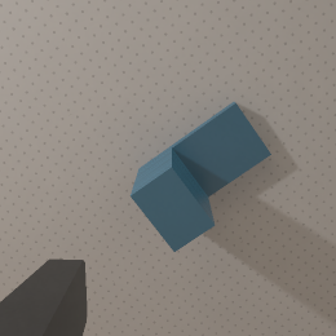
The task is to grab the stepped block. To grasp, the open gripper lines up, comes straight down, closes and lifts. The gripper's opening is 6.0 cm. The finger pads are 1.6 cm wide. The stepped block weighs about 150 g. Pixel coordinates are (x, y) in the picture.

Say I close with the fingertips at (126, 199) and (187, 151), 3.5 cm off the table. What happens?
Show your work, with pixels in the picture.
Way in: clear.
The fingers overlap it by 3.6 cm from their tips.
Width at the pads: 3.4 cm
Once gripped, the pads press on it head-on.
Weight: about 150 g
Center of mass: (185, 182), 2.5 cm horizontally from the middle of where it's gripped
The pads can hold that.
Answer: It's held firmly, and lifts cleanly.
